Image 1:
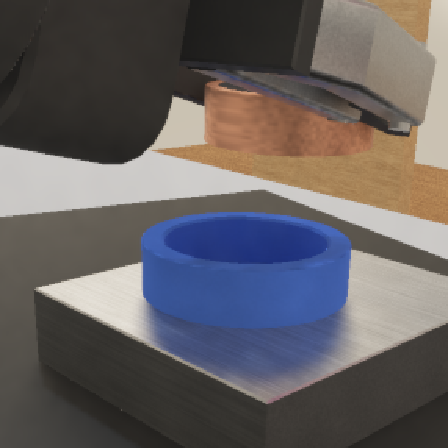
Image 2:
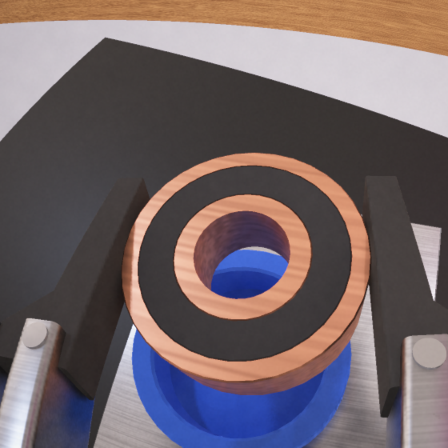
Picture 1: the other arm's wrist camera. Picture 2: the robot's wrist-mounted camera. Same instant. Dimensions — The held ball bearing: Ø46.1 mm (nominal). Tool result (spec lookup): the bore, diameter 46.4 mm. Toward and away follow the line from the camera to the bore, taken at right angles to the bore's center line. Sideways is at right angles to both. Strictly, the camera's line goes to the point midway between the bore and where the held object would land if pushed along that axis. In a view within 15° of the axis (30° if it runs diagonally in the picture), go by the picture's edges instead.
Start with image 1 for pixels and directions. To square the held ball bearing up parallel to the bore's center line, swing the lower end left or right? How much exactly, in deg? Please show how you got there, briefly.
Lower end at (288, 141)
10 mm back along its center line: (289, 104)
If it were straight, that would be at (289, 104)
The difference has a component of 0.1 px right
At about 3.71 px/mm, that's 0.1 / 3.71 = 0.0 mm
Its top leans asin(0.0 / 10) = 0° that way
Final answer: 0°

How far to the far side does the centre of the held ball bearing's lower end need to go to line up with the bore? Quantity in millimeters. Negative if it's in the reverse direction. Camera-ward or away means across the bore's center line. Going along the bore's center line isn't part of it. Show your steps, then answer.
Image 1: lower end at (288, 141), bore at (246, 237)
Image 2: lower end at (252, 284), bore at (236, 349)
Let g be the gap along the axis, d the offset away from image 1's camera, and s the offset to the right in image 1
s ≈ 10.5 mm
In image 1 it looks 26.9 mm out along the axis: 0.96 g + 0.28 d - 0.01 s = 26.9
In image 2 it looks 9.0 mm out along the axis: 0.3 g + 0.95 d - 0.13 s = 9.0
Solving: g = 27.5 mm, d = 2.2 mm
Final answer: -2.2
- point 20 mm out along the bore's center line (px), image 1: (248, 167)
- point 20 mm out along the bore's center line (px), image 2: (220, 327)
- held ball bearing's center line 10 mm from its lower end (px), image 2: (244, 263)
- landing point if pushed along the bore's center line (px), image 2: (267, 323)
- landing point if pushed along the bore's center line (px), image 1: (283, 237)
